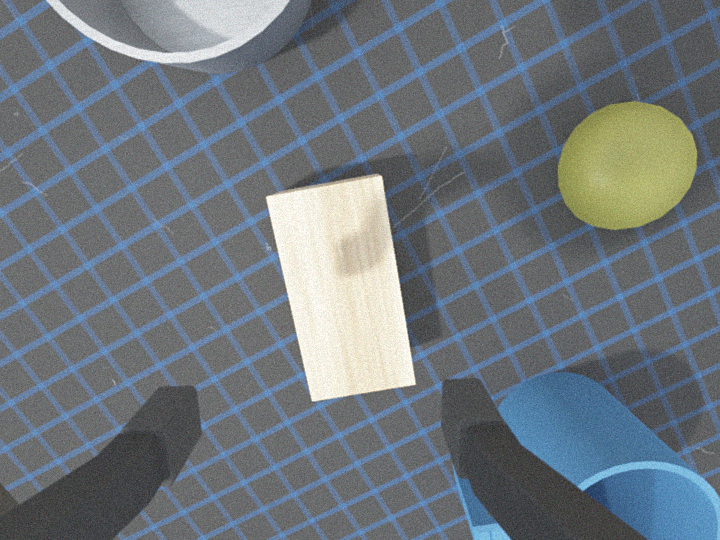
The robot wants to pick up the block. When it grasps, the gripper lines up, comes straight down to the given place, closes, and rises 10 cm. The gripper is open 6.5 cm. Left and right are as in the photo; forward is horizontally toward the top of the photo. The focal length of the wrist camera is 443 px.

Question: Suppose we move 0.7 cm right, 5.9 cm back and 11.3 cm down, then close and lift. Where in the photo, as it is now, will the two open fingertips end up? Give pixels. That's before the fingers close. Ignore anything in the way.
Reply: (293, 395) and (411, 391)

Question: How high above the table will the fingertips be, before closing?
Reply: 2.3 cm

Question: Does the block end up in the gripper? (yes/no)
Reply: no
